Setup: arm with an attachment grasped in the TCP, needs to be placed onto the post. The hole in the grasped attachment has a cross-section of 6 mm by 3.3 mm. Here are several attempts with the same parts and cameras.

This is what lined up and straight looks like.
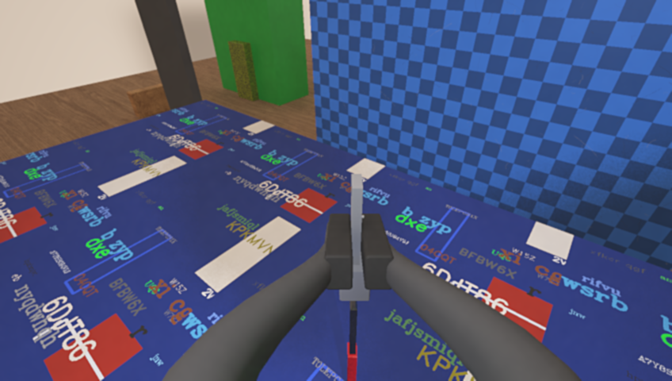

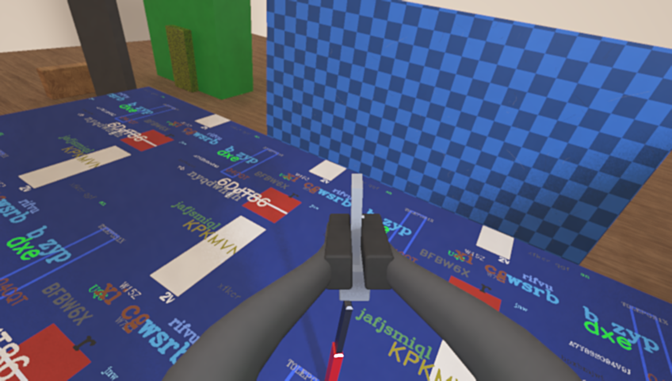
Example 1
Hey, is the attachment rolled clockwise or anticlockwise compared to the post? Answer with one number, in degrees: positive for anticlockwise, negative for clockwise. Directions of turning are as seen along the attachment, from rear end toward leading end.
-9
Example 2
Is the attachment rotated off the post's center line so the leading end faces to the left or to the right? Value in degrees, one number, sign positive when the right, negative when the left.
7
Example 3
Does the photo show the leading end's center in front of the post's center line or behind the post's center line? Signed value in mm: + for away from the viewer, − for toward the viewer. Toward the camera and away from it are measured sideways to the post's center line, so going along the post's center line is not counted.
-1.5
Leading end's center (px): [354, 285]
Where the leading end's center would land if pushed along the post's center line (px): [349, 305]
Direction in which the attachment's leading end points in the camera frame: [0.01, 0.81, 0.58]
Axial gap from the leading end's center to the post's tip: 12.4 mm
